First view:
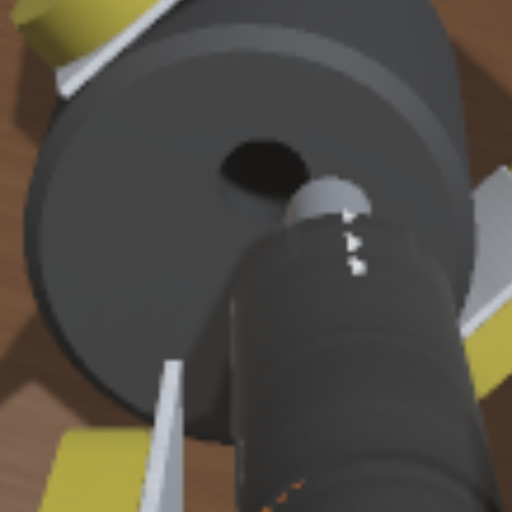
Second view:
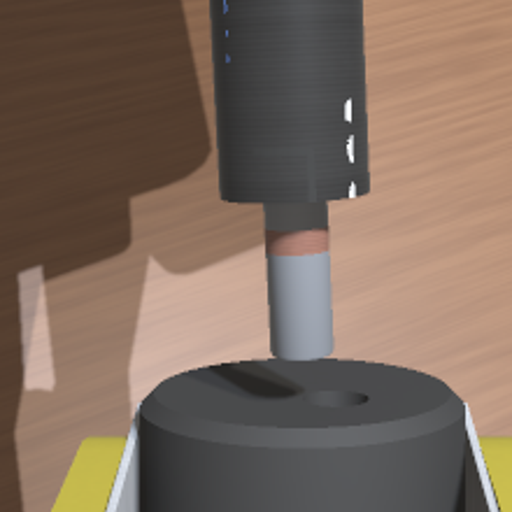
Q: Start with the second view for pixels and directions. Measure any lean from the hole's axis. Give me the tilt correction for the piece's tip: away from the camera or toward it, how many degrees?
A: Toward the camera, 3°
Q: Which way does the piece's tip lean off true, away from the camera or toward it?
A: Away
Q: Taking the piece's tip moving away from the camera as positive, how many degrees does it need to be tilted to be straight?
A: -3°
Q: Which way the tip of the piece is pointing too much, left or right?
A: It points too much to the right.
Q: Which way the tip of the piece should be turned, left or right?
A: It should be turned to the left.
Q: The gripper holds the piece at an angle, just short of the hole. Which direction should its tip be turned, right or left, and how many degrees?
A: Left, 3 degrees
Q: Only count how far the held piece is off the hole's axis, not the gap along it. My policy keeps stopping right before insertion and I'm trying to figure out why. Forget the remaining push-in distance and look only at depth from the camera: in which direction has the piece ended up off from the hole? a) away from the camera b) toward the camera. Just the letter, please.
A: b
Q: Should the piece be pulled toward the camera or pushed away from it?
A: pushed
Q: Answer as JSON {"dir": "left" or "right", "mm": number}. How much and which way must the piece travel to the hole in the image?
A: {"dir": "right", "mm": 3}
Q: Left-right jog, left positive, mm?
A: -3 mm
